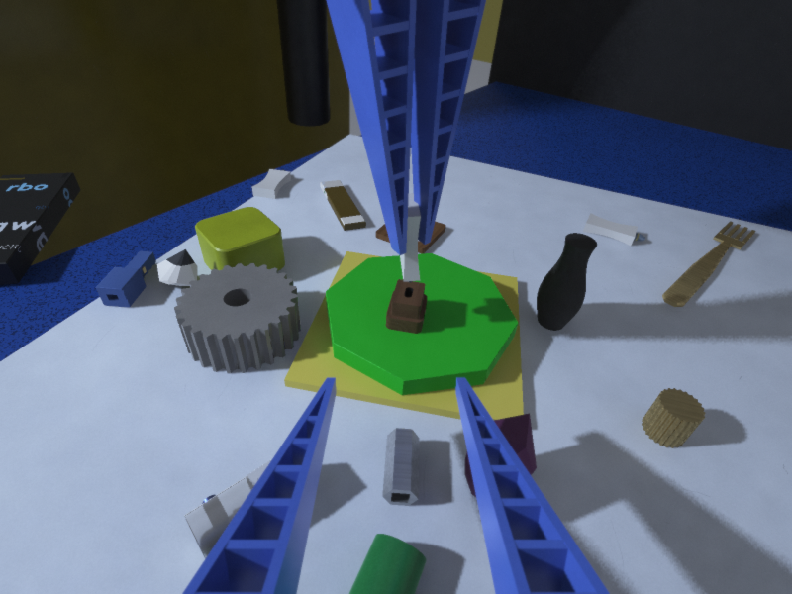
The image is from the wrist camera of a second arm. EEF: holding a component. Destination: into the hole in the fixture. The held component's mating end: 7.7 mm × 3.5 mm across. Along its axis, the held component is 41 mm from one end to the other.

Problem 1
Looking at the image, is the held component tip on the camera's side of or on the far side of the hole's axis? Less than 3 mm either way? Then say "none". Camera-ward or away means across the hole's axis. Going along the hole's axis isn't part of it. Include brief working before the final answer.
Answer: Bottom at [409, 280], hole at [408, 292]
Gap along the axis ≈ 7.3 mm
Pushed straight in, it lands at [408, 292]
Its miss has a component of 0.0 px towards the camera
Scale that way ≈ 1.3 px/mm
Offset = 0.0 / 1.3 = 0.0 mm
Answer: none

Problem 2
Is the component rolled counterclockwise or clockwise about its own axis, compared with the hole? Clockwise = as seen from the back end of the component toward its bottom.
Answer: counterclockwise

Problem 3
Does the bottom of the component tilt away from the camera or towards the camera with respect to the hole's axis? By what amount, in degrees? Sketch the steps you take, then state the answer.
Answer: If it were straight, the component would be seen about 53° from end-on
It's seen about 49° from end-on
Its back end leans 53 - 49 = 4° towards the camera, so its bottom points away from the camera
Answer: 4° away

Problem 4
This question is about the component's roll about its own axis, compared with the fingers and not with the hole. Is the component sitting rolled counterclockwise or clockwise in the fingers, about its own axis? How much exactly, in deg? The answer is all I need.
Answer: 31° clockwise

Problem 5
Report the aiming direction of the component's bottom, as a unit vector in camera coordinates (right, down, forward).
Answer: [0.03, 0.73, 0.69]

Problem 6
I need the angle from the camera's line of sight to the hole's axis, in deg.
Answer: 51

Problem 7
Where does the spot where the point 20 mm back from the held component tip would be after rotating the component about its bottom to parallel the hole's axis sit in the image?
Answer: [413, 244]
